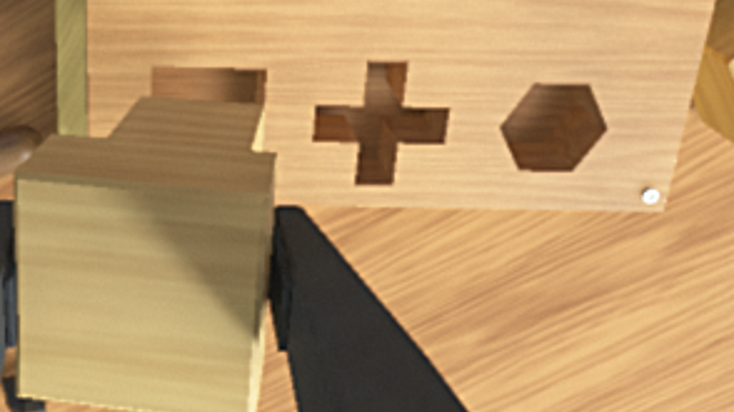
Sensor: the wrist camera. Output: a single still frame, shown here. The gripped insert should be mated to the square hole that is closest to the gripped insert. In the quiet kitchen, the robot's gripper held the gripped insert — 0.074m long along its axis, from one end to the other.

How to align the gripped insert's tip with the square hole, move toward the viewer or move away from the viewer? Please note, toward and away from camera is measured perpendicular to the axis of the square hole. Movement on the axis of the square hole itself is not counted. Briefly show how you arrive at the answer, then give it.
Leading end at x=199, y=159, square hole at x=206, y=121
Gap along the axis ≈ 31.5 mm
Pushed straight in, it lands at x=194, y=110
Its miss has a component of 12.5 px toward the viewer
Scale that way ≈ 3.55 px/mm
Offset = 12.5 / 3.55 = 3.5 mm
Answer: away
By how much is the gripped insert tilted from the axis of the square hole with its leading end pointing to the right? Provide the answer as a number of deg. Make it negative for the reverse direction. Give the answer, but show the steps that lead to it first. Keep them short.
Leading end at x=199, y=159
50 mm back along its center line: x=161, y=244
If it were straight, that would be at x=210, y=271
The difference has a component of 46.1 px to the left
At about 5.52 px/mm, that's 46.1 / 5.52 = 8.4 mm
Its rear end leans asin(8.4 / 50) = 10° that way, so its leading end points to the right
Answer: 10
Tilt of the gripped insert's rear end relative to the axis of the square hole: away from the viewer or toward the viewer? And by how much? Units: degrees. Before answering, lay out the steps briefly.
Leading end at x=199, y=159
50 mm back along its center line: x=161, y=244
If it were straight, that would be at x=210, y=271
The difference has a component of 29.7 px toward the viewer
At about 4.84 px/mm, that's 29.7 / 4.84 = 6.1 mm
Its rear end leans asin(6.1 / 50) = 7° that way, so its leading end points away from the viewer
Answer: 7 degrees toward
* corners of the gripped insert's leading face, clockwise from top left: x=141, y=95, x=264, y=105, x=257, y=222, x=138, y=211
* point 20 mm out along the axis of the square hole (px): x=210, y=152
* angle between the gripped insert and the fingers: 12 degrees
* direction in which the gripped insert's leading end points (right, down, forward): [0.17, -0.27, 0.95]
